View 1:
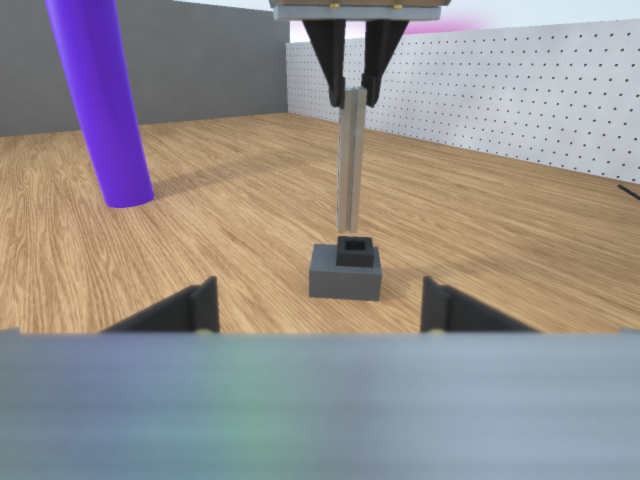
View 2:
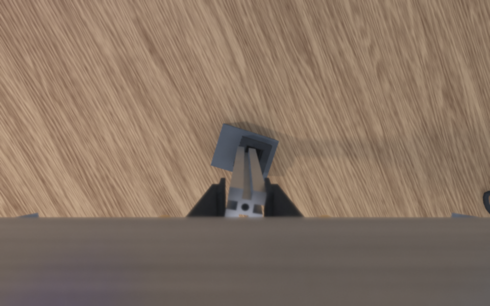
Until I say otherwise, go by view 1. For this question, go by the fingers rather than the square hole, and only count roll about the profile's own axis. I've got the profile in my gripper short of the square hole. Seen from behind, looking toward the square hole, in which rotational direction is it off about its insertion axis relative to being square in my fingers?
Clockwise

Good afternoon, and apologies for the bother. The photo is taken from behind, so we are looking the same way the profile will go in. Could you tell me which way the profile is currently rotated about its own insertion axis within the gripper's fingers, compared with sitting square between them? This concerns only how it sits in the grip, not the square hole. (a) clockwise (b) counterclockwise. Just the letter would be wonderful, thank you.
a

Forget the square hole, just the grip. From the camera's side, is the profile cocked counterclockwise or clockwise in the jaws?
clockwise

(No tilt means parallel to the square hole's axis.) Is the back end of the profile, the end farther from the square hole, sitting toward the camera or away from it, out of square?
Toward the camera

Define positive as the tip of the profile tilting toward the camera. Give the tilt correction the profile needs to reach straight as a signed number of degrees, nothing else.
3

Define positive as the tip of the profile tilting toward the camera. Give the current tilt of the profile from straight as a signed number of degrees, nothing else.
-3

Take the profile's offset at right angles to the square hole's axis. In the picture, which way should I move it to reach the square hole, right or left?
right

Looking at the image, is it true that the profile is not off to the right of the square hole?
Yes

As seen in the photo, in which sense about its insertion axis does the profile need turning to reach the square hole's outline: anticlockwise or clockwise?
clockwise
